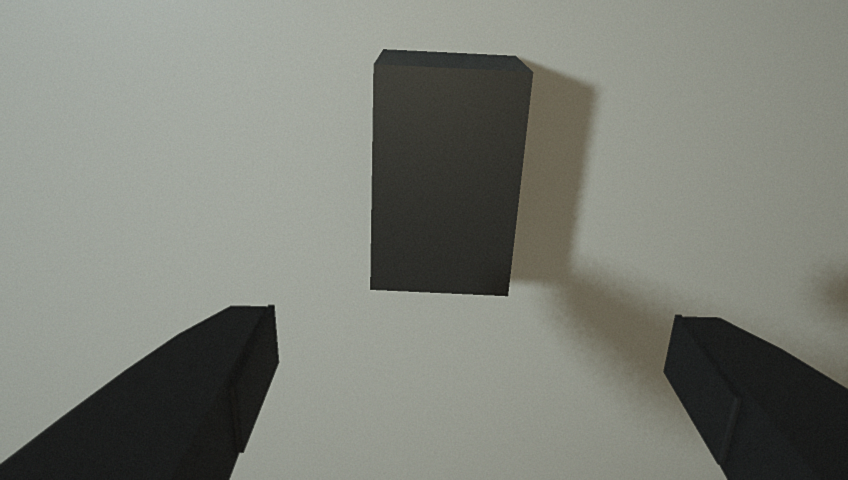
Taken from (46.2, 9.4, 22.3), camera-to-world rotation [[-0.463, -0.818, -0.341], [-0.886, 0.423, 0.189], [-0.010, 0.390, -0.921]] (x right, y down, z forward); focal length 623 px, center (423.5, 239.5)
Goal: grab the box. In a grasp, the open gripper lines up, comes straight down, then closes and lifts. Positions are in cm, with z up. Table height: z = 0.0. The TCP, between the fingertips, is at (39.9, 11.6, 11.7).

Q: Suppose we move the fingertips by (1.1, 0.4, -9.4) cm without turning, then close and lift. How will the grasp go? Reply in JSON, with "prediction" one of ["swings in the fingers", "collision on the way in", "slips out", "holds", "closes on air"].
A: {"prediction": "holds"}

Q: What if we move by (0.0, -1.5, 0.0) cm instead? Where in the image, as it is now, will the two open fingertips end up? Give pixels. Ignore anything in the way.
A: (344, 302) and (744, 312)

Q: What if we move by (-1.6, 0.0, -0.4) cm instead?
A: (322, 381) and (686, 390)

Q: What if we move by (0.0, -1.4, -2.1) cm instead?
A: (349, 260) and (694, 269)

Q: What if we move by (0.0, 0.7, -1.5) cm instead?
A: (266, 310) and (613, 318)
